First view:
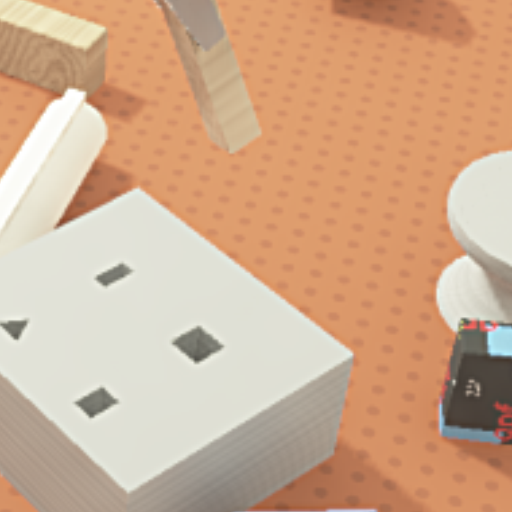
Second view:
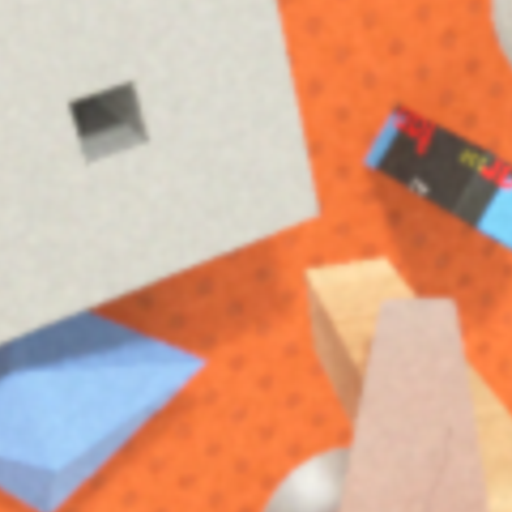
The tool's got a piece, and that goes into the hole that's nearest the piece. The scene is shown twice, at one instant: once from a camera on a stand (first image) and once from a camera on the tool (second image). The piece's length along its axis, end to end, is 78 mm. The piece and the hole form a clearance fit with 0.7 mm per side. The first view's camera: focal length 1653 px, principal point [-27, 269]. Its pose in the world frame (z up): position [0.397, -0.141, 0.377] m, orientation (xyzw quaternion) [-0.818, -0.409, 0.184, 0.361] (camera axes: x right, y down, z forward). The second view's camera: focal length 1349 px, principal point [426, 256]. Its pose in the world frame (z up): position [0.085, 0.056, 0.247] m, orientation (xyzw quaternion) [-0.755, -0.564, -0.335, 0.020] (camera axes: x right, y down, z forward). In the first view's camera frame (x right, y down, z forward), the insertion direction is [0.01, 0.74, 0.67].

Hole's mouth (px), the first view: [197, 344]
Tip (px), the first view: [235, 137]
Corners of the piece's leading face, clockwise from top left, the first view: [209, 140], [239, 119], [262, 134], [231, 155]
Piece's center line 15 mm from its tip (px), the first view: [219, 93]
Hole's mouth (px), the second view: [110, 123]
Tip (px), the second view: [349, 302]
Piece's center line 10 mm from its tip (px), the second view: [364, 326]
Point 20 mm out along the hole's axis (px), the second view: [156, 159]
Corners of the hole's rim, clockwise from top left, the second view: [68, 102], [133, 80], [150, 143], [86, 165]
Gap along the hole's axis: 75 mm
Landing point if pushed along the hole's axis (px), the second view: [127, 130]
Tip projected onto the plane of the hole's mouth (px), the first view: [209, 344]
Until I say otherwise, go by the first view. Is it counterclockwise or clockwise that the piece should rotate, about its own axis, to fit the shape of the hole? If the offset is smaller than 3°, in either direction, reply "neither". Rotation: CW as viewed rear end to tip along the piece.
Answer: Counterclockwise
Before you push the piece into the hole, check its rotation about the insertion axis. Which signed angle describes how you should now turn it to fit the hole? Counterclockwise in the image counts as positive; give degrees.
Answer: +8°
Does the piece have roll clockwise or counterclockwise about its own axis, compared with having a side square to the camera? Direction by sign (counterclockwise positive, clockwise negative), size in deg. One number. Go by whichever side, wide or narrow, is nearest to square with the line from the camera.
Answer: +24
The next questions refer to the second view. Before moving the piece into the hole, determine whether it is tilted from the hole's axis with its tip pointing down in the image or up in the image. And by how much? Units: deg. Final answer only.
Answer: 10° down
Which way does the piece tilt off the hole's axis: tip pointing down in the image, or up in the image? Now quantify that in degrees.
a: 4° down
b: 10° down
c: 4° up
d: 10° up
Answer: b
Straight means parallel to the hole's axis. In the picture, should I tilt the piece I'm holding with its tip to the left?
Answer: Yes
